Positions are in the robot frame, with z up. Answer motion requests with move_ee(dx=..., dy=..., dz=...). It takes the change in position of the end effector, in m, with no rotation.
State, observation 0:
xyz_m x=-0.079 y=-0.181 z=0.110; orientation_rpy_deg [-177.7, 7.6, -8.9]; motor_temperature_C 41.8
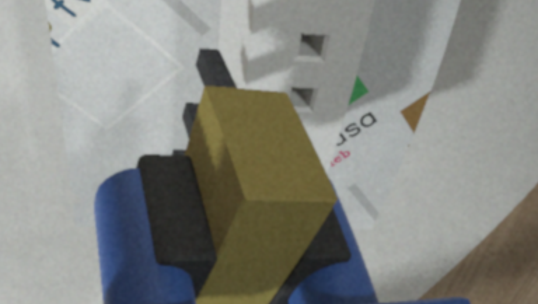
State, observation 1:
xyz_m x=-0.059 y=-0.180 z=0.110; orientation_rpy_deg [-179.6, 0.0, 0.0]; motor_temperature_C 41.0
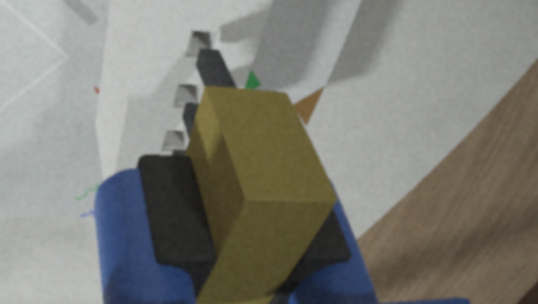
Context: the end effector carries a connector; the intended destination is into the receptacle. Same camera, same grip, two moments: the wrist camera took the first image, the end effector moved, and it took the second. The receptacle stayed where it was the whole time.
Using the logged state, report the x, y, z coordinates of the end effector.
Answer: x=-0.059 y=-0.180 z=0.110
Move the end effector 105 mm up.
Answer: move_ee(dx=0.000, dy=0.000, dz=0.105)
